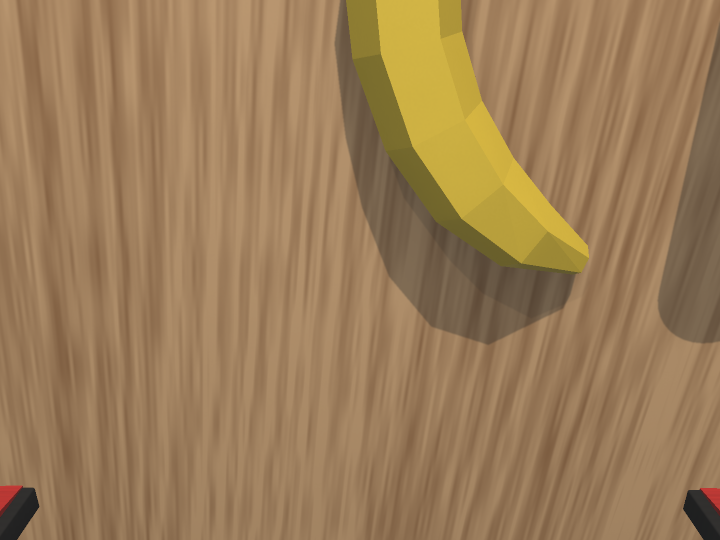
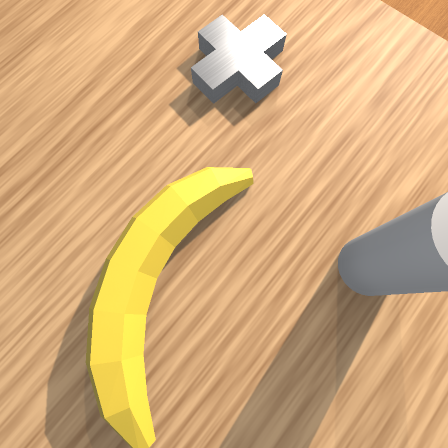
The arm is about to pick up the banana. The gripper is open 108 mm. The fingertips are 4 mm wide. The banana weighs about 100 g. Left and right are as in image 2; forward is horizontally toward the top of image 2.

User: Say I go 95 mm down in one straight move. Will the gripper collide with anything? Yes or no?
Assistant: No
